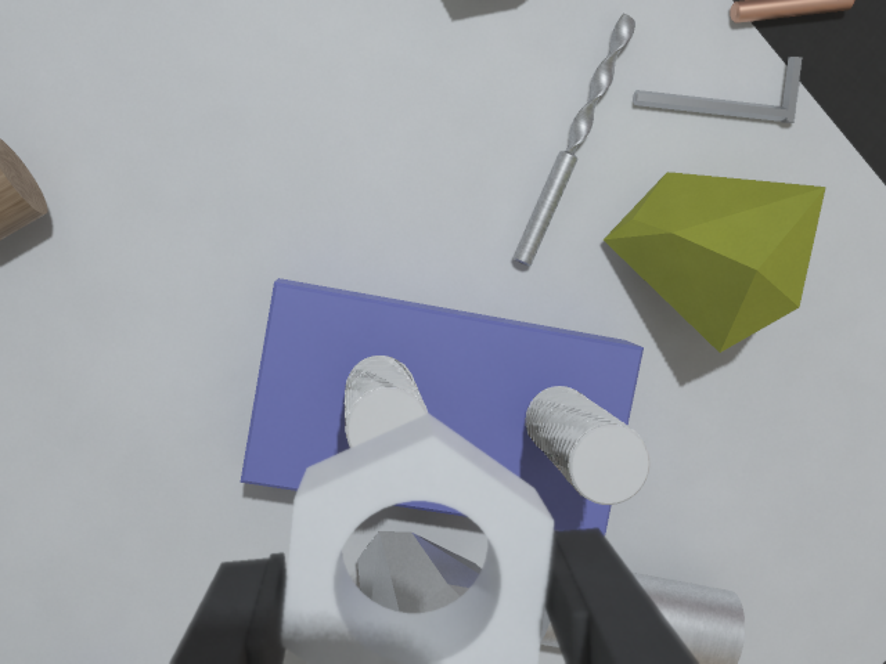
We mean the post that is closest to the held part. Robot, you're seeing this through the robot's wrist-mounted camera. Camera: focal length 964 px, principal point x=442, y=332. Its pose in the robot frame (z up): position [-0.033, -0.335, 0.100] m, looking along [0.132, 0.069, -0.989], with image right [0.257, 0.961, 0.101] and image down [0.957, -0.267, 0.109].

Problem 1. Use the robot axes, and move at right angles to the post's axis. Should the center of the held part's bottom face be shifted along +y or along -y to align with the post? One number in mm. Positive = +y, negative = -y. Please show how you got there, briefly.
Move right ≈ 0.0 mm, along [0.26, 0.97, 0.00]
Move toward the bottom of the picture ≈ 1.5 mm, along [0.97, -0.26, 0.00]
y: 0.0 × 0.97 + 1.5 × -0.26 = -0.4 mm
=> -0.4

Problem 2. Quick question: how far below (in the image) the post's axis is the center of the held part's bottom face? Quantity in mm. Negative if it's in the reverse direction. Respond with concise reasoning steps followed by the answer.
Leading end at x=414, y=542, post at x=388, y=429
Gap along the axis ≈ 82.9 mm
Pushed straight on, it lands at x=388, y=423
Its miss has a component of 6.6 px toward the top of the picture
Scale that way ≈ 4.34 px/mm
Offset = 6.6 / 4.34 = 1.5 mm
=> -1.5

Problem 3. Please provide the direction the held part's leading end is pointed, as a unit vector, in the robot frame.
[0.04, 0.04, -1.00]

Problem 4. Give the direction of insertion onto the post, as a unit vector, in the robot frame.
[0.00, 0.00, -1.00]

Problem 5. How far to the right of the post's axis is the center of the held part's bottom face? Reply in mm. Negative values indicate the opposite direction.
0.0

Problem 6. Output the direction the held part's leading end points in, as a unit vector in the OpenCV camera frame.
[-0.05, -0.08, 1.00]
